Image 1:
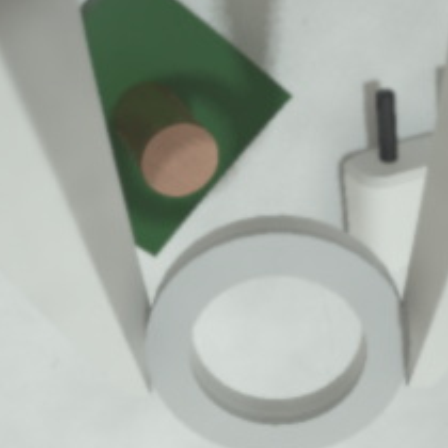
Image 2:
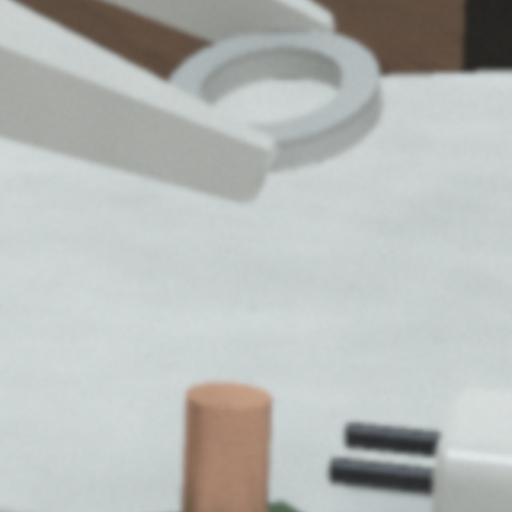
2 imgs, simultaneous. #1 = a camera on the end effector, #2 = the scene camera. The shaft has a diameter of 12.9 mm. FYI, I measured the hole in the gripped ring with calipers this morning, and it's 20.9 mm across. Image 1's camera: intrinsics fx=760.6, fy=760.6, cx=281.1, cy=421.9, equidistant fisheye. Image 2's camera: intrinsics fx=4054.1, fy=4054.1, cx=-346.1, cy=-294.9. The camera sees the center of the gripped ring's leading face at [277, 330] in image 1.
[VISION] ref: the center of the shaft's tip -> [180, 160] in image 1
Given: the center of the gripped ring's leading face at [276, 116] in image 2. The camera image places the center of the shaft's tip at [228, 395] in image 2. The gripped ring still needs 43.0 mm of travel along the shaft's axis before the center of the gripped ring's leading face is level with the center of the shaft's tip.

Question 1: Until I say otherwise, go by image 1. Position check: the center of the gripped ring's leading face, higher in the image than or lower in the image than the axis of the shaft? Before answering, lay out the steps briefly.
Leading end at [277, 330], shaft at [180, 160]
Gap along the axis ≈ 43.0 mm
Pushed straight on, it lands at [183, 189]
Its miss has a component of 29.4 px toward the bottom of the picture
Scale that way ≈ 5.42 px/mm
Offset = 29.4 / 5.42 = 5.4 mm
Final answer: Lower
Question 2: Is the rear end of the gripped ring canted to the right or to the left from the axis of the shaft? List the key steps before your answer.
Leading end at [277, 330]
10 mm back along its center line: [278, 377]
If it were straight, that would be at [309, 379]
The difference has a component of 29.4 px to the left
At about 8.47 px/mm, that's 29.4 / 8.47 = 3.5 mm
Its rear end leans asin(3.5 / 10) = 20° that way, so its leading end points to the right
Final answer: Left
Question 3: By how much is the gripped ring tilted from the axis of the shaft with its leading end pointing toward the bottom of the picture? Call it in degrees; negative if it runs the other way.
5
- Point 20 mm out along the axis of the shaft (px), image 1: [217, 211]
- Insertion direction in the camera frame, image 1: [-0.37, -0.64, 0.68]
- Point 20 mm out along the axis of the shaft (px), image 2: [234, 264]
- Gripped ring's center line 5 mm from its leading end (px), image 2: [271, 87]
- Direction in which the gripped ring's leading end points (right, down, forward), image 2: [0.20, 0.89, 0.41]
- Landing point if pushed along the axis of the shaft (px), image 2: [264, 400]
